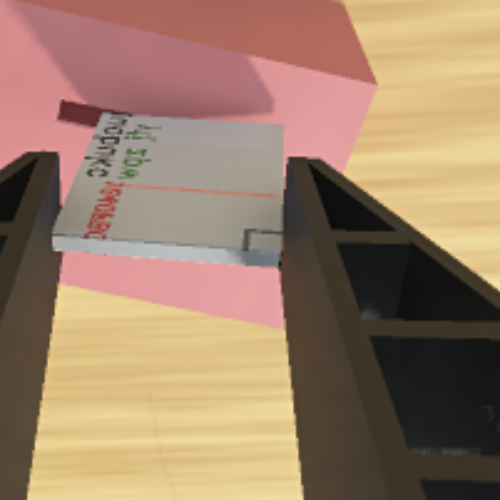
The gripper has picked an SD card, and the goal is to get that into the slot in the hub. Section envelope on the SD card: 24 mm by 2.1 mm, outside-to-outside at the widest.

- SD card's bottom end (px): [192, 125]
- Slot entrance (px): [149, 130]
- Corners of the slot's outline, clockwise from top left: [60, 100], [242, 140], [235, 159], [57, 120]
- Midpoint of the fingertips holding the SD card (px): [171, 204]
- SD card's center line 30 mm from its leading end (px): [166, 241]
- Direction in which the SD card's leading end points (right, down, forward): [0.13, -0.51, 0.85]
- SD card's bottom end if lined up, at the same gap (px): [149, 135]
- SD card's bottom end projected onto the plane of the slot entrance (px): [192, 121]
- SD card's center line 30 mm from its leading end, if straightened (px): [194, 252]
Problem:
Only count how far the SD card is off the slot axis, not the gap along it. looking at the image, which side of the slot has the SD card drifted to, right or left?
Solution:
right
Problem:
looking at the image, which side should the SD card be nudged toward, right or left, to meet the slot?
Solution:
left
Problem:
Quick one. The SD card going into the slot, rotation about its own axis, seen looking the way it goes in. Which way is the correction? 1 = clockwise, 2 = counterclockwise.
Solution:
1
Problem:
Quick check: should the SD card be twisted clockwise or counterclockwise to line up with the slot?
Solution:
clockwise
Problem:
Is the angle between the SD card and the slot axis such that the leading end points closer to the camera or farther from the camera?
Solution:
Farther
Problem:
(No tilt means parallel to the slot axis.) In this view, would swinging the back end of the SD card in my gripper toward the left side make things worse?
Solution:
Yes
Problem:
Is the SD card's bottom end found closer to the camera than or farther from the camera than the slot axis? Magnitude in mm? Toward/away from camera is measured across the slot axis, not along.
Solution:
Closer, 1.5 mm
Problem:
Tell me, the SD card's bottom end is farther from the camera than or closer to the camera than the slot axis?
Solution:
Closer
